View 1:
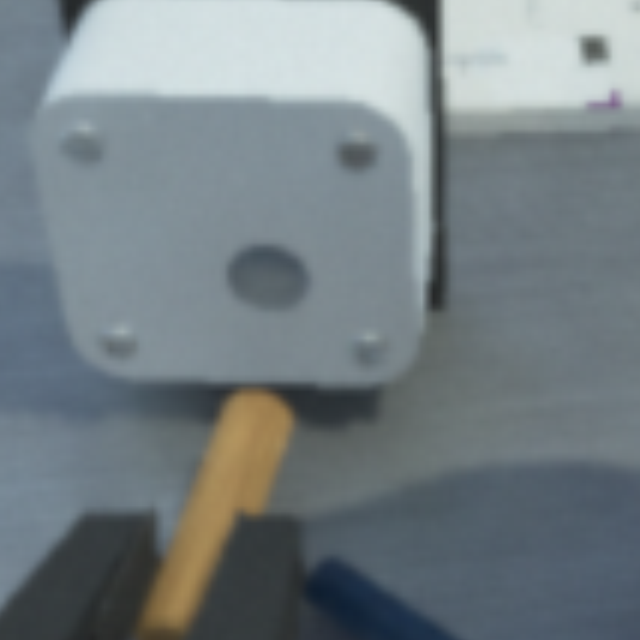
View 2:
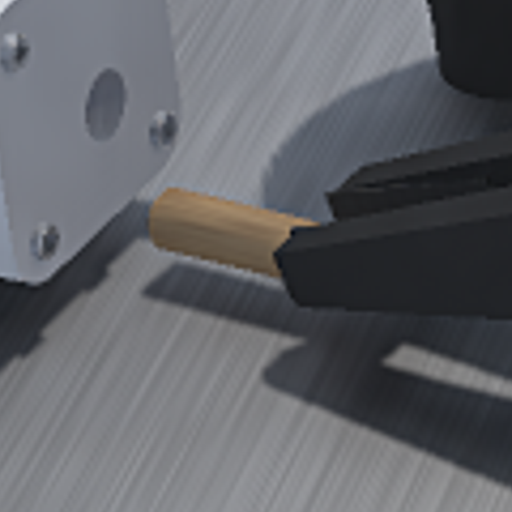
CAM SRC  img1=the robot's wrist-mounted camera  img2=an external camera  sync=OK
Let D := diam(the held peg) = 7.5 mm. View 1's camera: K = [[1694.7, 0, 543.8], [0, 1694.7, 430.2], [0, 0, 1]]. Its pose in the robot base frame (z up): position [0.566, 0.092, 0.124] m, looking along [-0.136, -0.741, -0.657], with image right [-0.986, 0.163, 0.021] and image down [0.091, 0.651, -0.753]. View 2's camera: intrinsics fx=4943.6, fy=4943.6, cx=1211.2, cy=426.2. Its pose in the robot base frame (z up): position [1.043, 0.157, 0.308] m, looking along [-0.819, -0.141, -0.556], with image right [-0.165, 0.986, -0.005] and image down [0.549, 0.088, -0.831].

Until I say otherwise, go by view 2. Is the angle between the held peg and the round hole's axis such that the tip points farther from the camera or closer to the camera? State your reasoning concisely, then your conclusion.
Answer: If it were straight, the held peg would be seen about 61° from end-on
It's seen about 57° from end-on
Its back end leans 61 - 57 = 4° closer to the camera, so its tip points farther from the camera
So: farther

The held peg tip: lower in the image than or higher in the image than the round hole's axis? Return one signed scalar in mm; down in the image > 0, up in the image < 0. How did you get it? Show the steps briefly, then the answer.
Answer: Tip at (163,217), round hole at (105,105)
Gap along the axis ≈ 6.6 mm
Pushed straight in, it lands at (114,207)
Its miss has a component of 98.1 px down in the image
Scale that way ≈ 8.47 px/mm
Offset = 98.1 / 8.47 = 11.6 mm
So: 11.6

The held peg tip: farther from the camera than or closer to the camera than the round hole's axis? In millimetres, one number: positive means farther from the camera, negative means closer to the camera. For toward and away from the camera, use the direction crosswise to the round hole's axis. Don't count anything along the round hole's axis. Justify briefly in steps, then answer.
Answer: View 2: tip at (163,217), round hole at (105,105)
View 1: tip at (259,414), round hole at (268,279)
Let g be the gap along the axis, d the offset away from view 2's camera, and s the offset downward in view 2
s ≈ 11.6 mm
In view 2 it looks 8.9 mm out along the axis: 0.87 g + 0.49 d - 0.01 s = 8.9
In view 1 it looks 2.3 mm across the axis (right is positive): 0.94 d - 0.33 s = 2.3
Solving: g = 6.7 mm, d = 6.5 mm
So: 6.5

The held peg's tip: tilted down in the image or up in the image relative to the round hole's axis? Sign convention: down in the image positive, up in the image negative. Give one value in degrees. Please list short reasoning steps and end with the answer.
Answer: Tip at (163,217)
10 mm back along its center line: (233,234)
If it were straight, that would be at (238,231)
The difference has a component of 3.7 px down in the image
At about 8.5 px/mm, that's 3.7 / 8.5 = 0.4 mm
Its back end leans asin(0.4 / 10) = 2° that way, so its tip points up in the image
So: -2
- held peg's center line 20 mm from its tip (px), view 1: (211,543)
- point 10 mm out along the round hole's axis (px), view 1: (254,337)
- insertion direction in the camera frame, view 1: [0.02, -0.66, 0.75]
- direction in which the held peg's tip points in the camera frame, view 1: [0.11, -0.64, 0.76]
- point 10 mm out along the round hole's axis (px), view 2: (180,120)
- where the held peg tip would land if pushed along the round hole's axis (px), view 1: (267,376)
